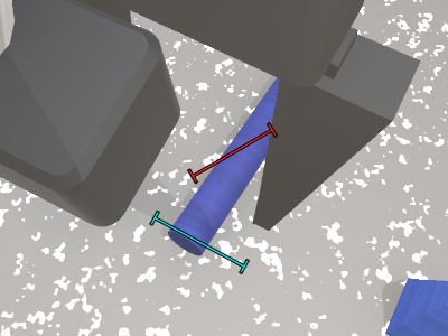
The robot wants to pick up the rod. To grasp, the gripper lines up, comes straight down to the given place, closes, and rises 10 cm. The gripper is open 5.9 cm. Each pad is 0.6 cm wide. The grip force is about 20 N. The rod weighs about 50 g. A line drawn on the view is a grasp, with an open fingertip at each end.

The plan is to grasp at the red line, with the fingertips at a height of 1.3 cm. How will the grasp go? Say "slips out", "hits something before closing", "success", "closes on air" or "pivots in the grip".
hits something before closing
